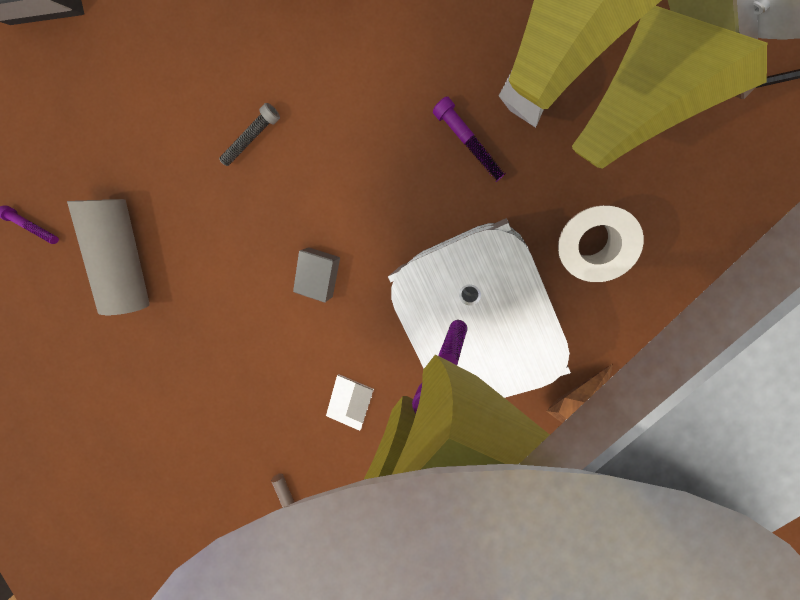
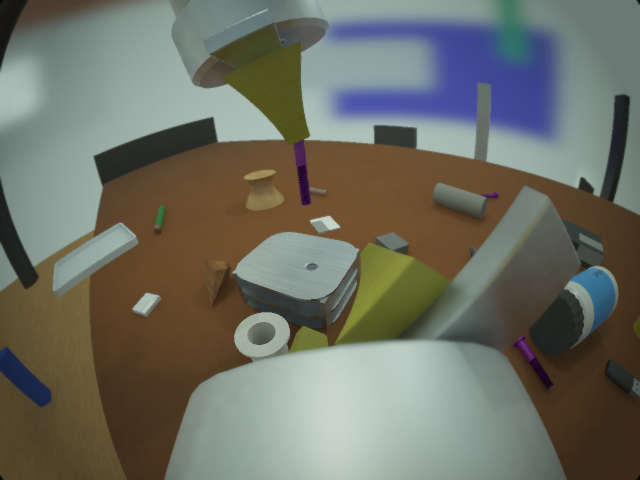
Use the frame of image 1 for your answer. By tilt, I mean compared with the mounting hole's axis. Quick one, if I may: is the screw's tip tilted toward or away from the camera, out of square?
Toward
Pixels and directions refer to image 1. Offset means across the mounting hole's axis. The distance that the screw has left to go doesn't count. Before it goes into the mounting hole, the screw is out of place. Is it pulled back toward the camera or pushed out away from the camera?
Pulled back
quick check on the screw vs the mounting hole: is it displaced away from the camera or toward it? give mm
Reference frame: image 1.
toward the camera, 2 mm
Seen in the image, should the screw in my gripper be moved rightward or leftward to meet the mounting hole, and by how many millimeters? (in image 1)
Rightward, 1 mm
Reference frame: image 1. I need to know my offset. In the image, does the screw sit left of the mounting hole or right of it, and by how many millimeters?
Left of it, 1 mm
